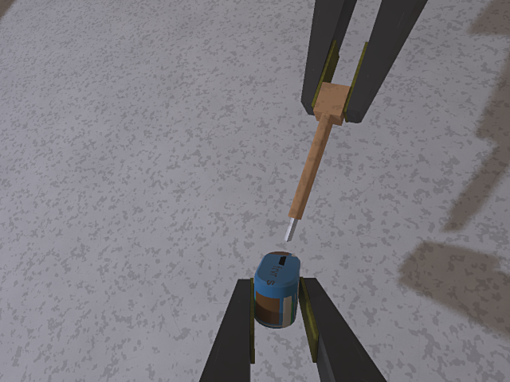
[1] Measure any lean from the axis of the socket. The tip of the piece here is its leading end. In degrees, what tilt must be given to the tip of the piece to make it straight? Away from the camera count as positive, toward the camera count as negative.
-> +14°

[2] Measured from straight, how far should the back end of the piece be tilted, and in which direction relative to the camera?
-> 14°, toward the camera

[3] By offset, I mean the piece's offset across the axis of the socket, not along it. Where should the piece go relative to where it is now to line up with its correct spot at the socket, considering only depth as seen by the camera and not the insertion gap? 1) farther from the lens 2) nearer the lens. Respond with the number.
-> 2

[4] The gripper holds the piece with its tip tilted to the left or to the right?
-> The tip is tilted to the left.

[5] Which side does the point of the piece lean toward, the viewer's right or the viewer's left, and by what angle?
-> The viewer's left, 16°

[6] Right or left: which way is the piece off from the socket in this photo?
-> It's off to the right.
